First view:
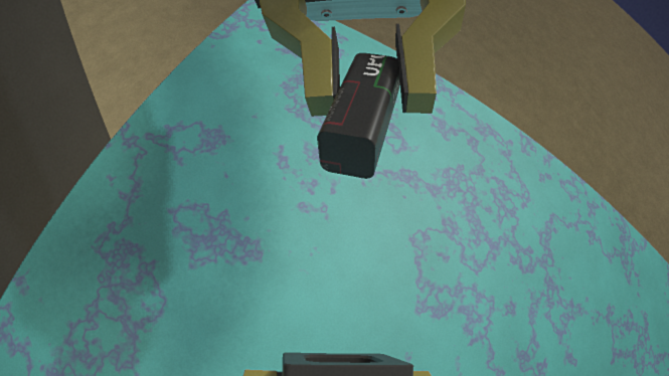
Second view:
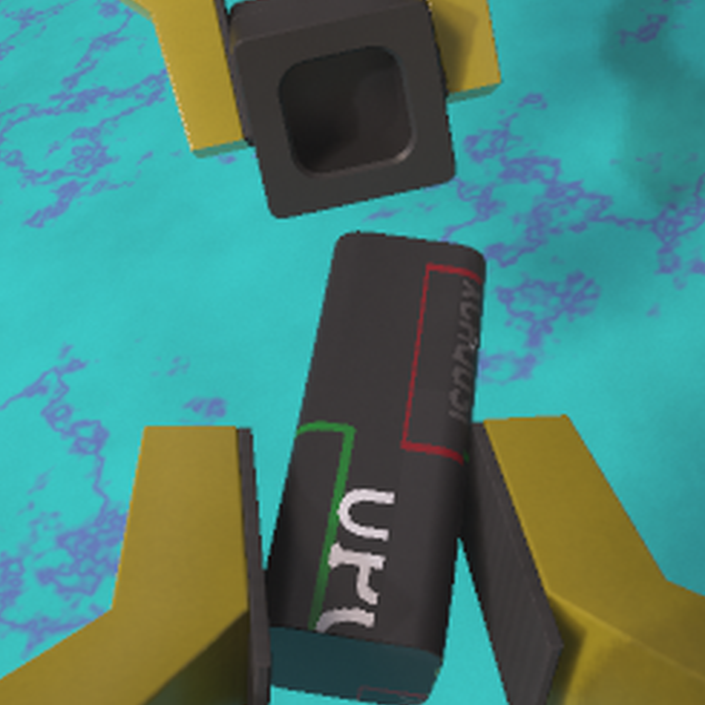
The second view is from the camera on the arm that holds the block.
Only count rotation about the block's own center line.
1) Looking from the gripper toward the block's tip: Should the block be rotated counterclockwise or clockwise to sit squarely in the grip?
clockwise

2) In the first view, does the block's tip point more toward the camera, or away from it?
toward

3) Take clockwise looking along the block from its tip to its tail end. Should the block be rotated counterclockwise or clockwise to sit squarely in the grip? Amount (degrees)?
counterclockwise, 3°

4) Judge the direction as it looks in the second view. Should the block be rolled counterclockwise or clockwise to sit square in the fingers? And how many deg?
clockwise, 3°

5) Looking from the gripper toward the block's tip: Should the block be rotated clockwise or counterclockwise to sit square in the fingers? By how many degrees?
clockwise, 3°
